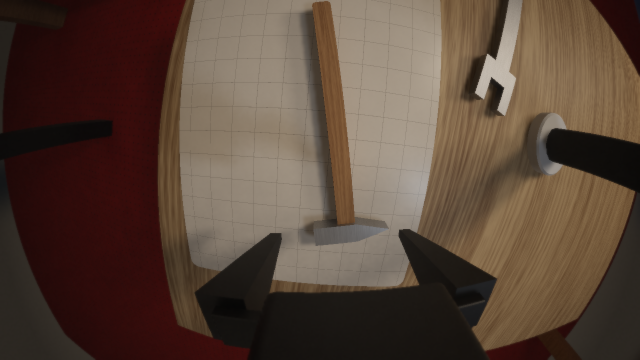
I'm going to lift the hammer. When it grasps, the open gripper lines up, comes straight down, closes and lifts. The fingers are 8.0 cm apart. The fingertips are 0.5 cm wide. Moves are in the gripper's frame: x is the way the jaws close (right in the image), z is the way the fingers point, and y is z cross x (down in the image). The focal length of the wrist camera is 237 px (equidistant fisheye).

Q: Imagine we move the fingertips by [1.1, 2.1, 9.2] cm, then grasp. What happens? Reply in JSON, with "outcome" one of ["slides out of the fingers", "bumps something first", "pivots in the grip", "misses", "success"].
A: {"outcome": "success"}

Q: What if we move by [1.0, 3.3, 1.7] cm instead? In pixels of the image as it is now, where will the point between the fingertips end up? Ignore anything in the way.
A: [351, 261]

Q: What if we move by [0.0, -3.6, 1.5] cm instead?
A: [339, 178]

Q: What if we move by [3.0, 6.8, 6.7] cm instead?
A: [364, 261]
